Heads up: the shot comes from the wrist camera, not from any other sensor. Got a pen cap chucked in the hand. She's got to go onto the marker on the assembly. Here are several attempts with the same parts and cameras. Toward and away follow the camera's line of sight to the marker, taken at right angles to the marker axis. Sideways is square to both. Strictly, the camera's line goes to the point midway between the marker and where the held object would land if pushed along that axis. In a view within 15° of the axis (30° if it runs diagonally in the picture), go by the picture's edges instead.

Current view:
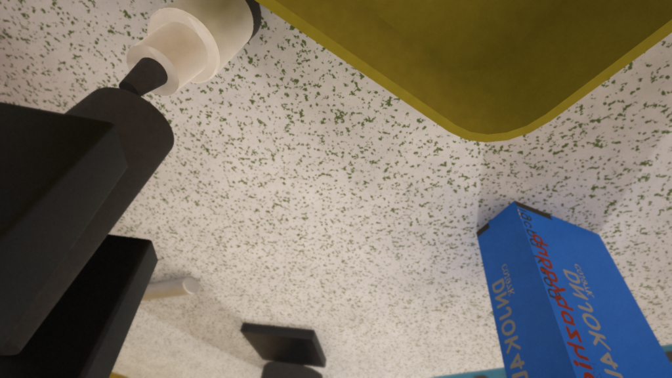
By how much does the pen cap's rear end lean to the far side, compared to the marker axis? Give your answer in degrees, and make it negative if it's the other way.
-2
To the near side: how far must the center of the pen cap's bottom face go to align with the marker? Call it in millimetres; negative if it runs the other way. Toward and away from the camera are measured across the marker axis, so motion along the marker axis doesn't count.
+3.8
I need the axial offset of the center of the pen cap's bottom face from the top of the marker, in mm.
3.0

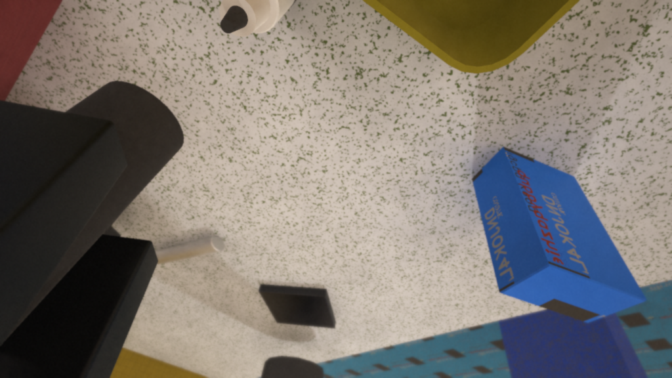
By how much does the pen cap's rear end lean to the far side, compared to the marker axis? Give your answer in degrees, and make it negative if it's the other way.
+7
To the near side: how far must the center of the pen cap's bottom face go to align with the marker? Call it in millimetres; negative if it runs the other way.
+4.1
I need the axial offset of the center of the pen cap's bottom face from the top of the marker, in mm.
44.7

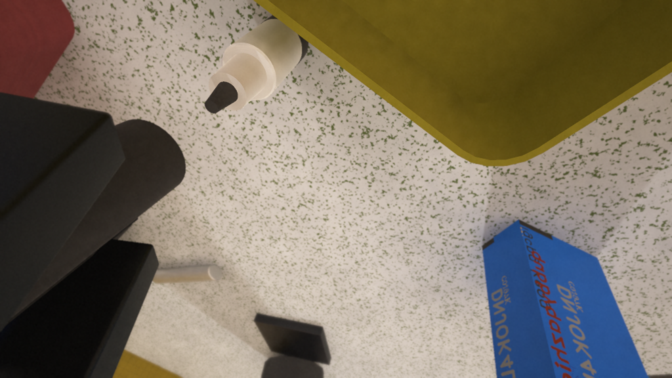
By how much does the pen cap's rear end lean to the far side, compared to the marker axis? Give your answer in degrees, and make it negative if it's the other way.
-12
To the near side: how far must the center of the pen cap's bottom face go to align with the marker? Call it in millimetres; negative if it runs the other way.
+4.1
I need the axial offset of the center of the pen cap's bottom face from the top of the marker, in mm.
21.9

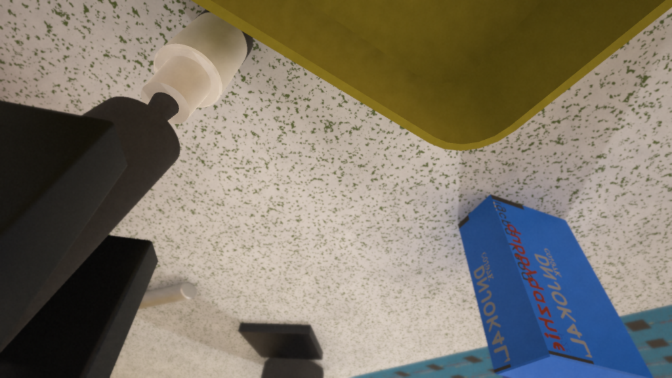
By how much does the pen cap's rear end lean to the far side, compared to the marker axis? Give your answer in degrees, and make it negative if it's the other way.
0
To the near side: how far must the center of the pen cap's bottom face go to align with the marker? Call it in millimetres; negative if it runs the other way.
-1.6
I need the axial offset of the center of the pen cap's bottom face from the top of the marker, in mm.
5.0

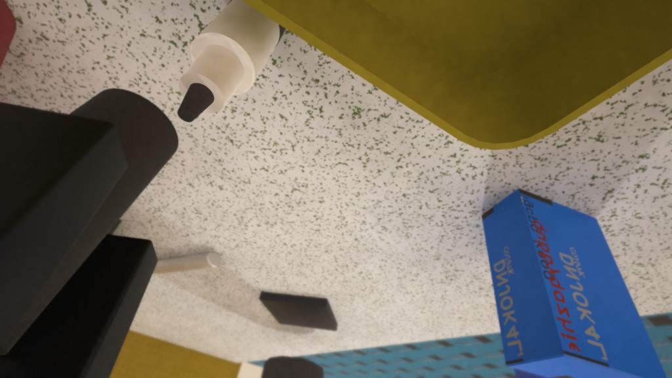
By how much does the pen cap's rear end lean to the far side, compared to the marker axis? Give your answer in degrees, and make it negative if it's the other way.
-4
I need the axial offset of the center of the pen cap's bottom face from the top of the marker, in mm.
9.6

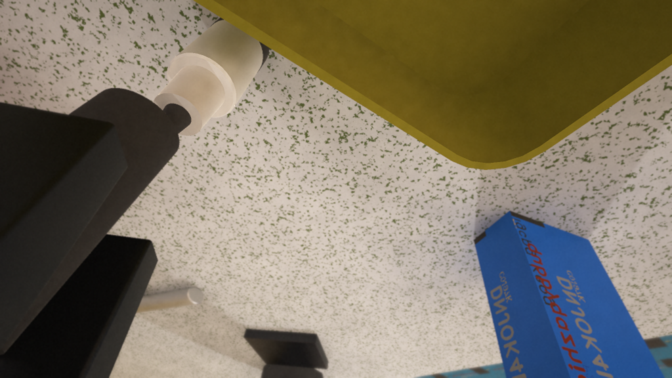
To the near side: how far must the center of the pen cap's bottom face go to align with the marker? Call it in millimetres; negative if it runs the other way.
0.0
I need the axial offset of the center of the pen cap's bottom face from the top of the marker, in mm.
0.6

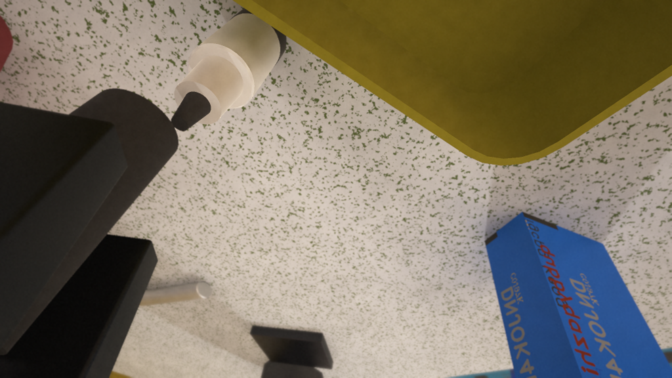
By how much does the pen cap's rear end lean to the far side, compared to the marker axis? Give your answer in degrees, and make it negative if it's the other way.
0
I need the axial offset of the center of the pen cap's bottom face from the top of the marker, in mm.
4.8

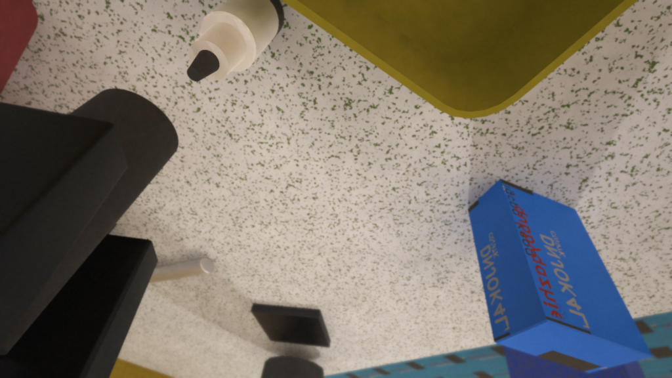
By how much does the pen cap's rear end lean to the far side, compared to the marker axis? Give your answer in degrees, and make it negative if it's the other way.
0
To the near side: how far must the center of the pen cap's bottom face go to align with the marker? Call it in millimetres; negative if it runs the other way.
0.0
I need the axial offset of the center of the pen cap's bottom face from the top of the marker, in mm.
26.1
